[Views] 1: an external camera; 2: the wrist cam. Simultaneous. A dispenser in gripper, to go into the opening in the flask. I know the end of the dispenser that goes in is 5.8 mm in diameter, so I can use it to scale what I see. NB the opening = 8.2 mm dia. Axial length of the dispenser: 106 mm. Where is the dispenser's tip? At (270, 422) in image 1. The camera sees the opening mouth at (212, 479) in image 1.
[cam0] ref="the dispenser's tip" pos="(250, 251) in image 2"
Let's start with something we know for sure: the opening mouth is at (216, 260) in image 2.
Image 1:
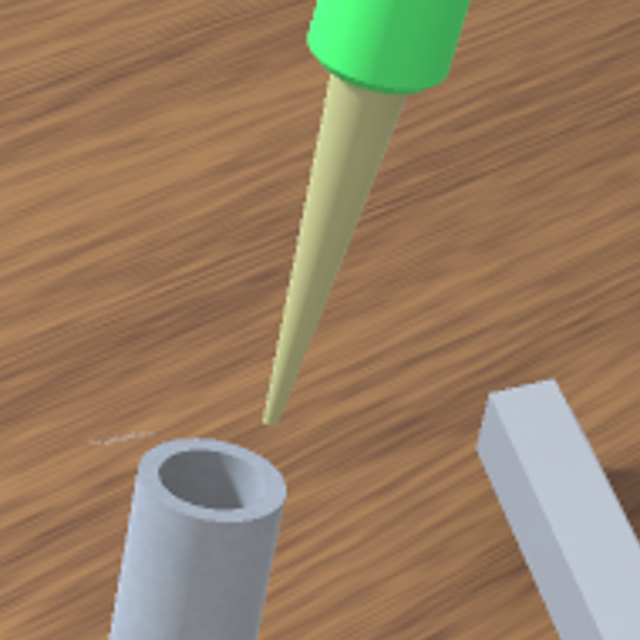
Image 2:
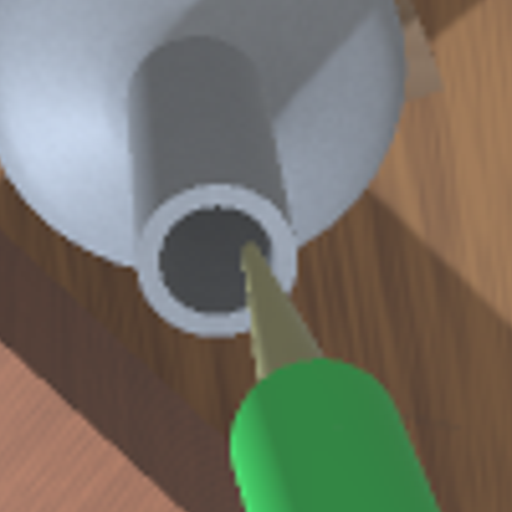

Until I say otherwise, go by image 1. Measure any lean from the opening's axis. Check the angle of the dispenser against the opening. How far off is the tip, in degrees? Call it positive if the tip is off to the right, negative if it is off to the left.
-4°
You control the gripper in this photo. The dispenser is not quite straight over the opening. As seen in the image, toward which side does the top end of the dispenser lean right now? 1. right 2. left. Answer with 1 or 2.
1
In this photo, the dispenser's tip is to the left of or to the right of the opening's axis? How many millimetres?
3.5 mm right
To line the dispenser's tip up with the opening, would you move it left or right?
Left
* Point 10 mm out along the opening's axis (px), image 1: (232, 367)
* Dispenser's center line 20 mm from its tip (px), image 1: (337, 193)
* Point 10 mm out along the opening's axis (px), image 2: (224, 321)
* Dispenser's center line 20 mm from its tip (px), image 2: (290, 365)
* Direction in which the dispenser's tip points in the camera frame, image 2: [-0.07, -0.13, 0.99]
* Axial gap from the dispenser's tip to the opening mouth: 5.5 mm
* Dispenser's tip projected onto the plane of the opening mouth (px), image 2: (245, 220)
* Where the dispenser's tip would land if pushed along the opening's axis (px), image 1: (258, 482)
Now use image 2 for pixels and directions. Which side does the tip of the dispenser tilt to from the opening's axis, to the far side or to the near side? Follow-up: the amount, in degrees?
2° to the far side
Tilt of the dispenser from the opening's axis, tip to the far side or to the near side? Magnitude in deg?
2° to the far side
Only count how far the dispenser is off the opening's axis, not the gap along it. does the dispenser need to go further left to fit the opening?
yes
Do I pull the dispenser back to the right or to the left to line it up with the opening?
left
